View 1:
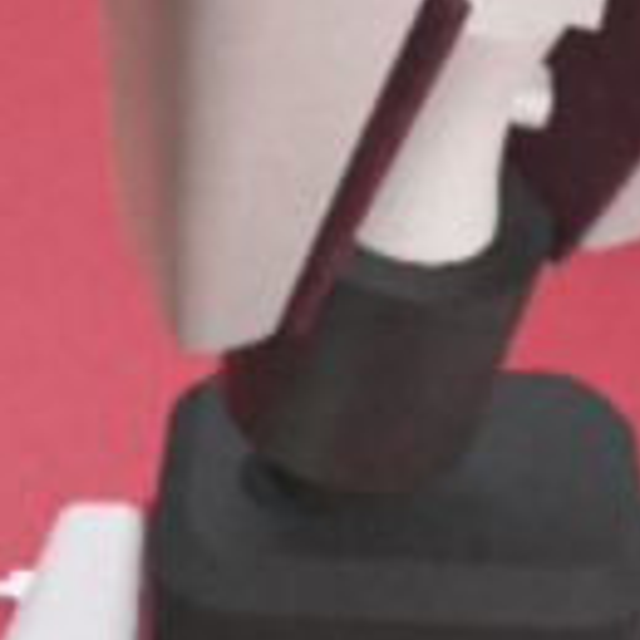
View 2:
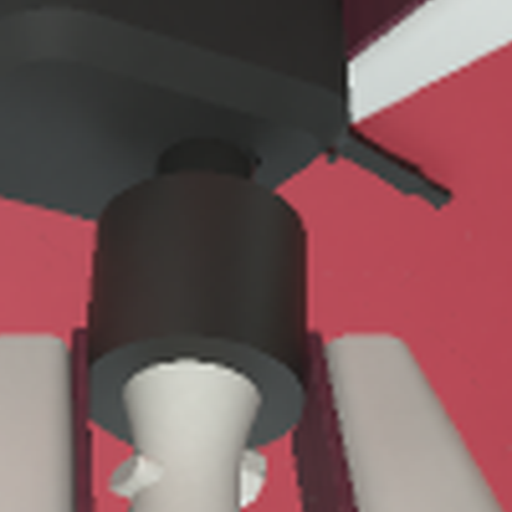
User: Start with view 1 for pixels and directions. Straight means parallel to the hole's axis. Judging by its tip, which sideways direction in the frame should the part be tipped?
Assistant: Right
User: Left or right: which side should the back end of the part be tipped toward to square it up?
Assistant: Left
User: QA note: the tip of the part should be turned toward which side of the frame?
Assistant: Right
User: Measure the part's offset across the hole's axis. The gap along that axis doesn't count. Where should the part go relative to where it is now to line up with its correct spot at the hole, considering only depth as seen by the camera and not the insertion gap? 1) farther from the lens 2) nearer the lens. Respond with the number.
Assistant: 1
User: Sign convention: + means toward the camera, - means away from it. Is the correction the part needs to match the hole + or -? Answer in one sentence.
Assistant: The correction is -.
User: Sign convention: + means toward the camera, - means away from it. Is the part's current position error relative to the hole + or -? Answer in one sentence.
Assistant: The error is +.
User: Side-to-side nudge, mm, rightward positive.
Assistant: -1.4 mm
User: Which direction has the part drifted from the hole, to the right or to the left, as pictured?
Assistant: It has drifted to the right.
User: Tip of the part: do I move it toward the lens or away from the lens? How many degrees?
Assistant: Toward the lens, 7°
